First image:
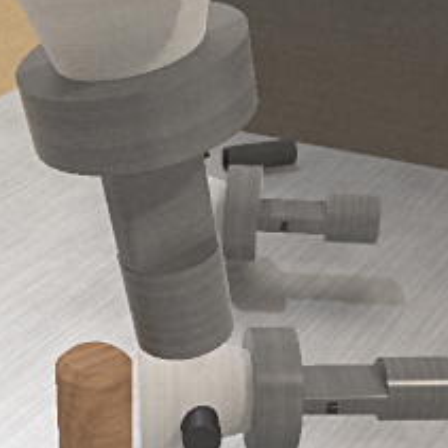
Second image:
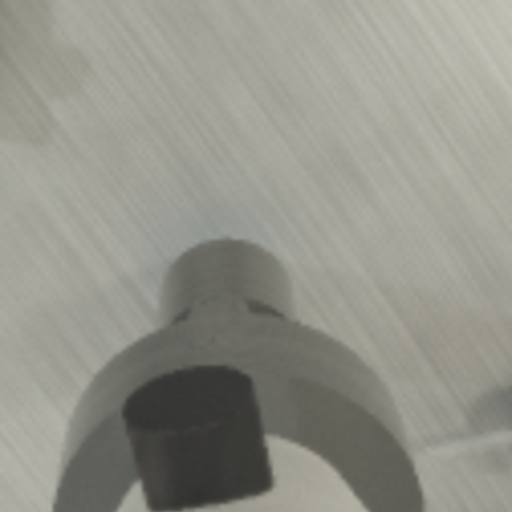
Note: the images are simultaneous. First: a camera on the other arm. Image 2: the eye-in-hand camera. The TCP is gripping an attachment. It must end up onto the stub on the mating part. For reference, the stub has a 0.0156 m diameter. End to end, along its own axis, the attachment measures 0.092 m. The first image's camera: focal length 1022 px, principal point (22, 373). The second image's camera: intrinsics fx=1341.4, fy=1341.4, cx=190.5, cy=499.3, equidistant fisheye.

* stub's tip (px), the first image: (93, 356)
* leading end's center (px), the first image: (185, 330)
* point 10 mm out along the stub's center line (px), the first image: (92, 313)
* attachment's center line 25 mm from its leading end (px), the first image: (163, 224)
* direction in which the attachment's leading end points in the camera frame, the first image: [0.25, 0.77, 0.59]
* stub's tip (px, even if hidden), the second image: (220, 425)
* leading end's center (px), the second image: (226, 301)
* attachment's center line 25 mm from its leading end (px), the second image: (231, 382)
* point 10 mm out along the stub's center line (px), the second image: (221, 447)
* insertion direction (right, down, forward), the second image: [0.01, -0.36, 0.93]
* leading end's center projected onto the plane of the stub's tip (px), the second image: (226, 298)
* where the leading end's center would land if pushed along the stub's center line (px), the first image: (184, 339)
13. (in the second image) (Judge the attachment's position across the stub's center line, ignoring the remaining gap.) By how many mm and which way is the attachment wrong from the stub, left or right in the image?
2.0 mm right
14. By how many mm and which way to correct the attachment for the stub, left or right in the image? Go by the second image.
2.0 mm left
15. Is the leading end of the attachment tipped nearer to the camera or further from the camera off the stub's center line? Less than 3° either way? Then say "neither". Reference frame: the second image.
nearer
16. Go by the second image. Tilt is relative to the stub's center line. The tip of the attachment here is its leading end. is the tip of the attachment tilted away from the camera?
no
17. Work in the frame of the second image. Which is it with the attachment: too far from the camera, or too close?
Too close to the camera, 19.1 mm.
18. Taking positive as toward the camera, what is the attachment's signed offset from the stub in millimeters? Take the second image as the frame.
+19.1 mm
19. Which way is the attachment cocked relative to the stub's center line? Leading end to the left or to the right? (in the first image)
right
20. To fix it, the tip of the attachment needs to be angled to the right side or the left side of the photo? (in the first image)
It needs to be angled to the left side.
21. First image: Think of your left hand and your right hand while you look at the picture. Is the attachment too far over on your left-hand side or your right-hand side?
It's too far over on the right-hand side.
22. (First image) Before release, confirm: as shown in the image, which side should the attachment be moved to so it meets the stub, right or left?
Left
